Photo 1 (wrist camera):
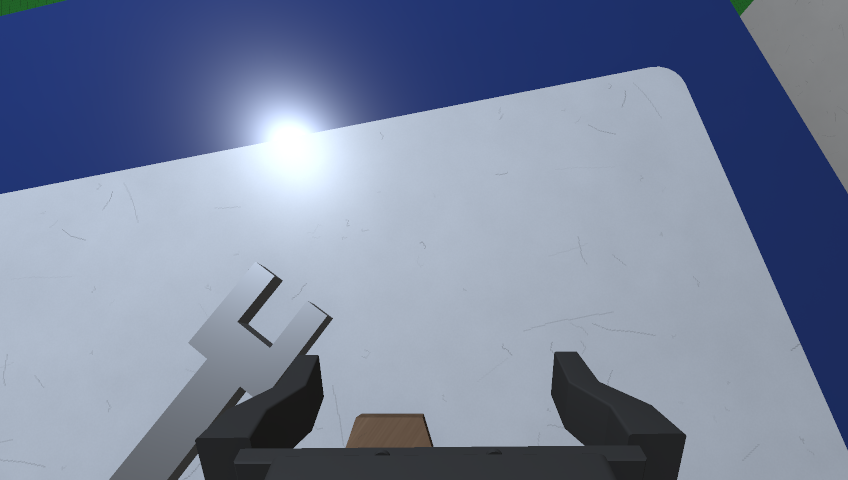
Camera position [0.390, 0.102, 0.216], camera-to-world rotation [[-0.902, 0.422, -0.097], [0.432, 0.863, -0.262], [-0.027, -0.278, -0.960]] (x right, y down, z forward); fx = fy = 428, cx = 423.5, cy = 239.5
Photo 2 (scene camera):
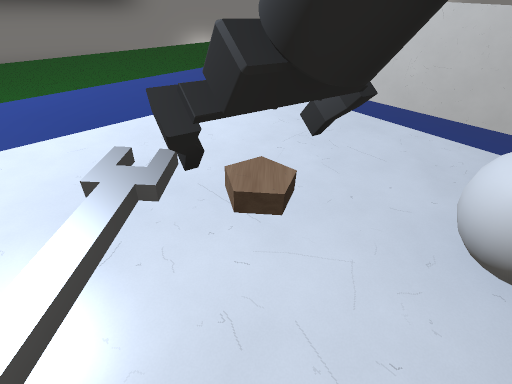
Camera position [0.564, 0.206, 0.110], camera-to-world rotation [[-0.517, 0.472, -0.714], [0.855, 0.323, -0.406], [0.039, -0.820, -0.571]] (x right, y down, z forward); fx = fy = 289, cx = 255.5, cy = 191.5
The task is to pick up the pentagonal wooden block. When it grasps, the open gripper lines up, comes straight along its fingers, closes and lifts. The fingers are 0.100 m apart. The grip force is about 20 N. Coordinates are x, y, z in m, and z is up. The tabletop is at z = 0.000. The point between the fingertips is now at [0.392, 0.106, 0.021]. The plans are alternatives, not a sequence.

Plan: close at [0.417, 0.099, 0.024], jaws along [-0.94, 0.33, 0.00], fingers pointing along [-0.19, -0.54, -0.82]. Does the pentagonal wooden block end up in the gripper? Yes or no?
No

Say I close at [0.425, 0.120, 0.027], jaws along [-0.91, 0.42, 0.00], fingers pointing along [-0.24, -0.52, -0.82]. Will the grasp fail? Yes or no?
Yes

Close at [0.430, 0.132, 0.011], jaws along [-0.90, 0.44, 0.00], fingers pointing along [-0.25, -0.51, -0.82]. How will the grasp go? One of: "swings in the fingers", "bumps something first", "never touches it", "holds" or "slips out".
holds

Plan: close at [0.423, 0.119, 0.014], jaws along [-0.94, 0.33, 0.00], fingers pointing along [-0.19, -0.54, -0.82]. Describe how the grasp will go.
It's held firmly, and lifts cleanly.

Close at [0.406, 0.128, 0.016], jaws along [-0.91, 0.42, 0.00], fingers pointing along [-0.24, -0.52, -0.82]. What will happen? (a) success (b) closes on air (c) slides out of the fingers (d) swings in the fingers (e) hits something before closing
a
